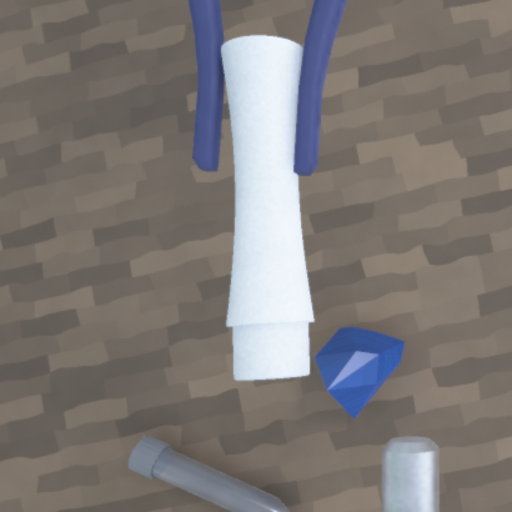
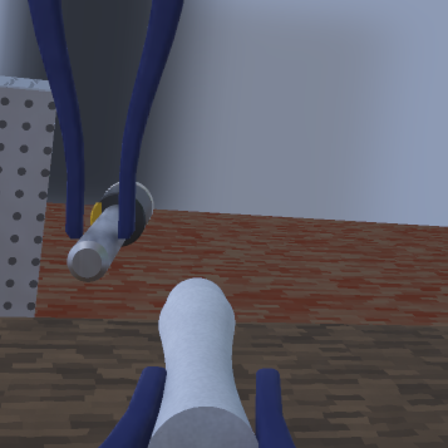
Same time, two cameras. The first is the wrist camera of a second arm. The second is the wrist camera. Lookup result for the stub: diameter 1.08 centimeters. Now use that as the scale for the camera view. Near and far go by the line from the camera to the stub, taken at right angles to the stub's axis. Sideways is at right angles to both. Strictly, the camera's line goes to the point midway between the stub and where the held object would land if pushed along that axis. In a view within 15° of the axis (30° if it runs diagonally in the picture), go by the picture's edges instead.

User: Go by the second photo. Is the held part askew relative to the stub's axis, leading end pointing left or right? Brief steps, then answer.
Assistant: Leading end at (196, 308)
50 mm back along its center line: (200, 405)
If it were straight, that would be at (184, 401)
The difference has a component of 16.4 px right
At about 5.73 px/mm, that's 16.4 / 5.73 = 2.9 mm
Its rear end leans asin(2.9 / 50) = 3° that way, so its leading end points left
Final answer: Left
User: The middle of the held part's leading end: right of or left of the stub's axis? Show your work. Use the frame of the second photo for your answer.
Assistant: Leading end at (196, 308), stub at (87, 263)
Gap along the axis ≈ 11.1 mm
Pushed straight on, it lands at (198, 293)
Its miss has a component of 114.7 px right
Scale that way ≈ 3.91 px/mm
Offset = 114.7 / 3.91 = 29.3 mm
Final answer: Right
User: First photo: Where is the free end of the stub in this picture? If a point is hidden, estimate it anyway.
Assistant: (410, 439)
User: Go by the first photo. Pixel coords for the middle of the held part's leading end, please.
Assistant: (272, 377)
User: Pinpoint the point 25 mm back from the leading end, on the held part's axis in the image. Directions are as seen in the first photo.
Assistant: (269, 254)
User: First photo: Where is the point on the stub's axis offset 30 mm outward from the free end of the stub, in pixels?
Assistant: (411, 281)
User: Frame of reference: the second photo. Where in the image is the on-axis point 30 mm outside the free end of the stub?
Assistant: (60, 300)
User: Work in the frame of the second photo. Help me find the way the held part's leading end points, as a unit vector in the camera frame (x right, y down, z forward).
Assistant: [-0.09, -0.04, 1.00]
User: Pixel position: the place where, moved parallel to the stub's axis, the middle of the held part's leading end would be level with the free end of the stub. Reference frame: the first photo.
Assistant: (271, 433)
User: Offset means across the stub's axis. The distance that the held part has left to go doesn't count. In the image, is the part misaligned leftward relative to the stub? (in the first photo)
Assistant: Yes
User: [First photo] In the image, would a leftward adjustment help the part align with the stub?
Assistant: No
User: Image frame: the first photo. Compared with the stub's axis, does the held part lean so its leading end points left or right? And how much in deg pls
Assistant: Right, 3°
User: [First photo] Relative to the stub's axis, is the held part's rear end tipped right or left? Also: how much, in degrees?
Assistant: Left, 3°
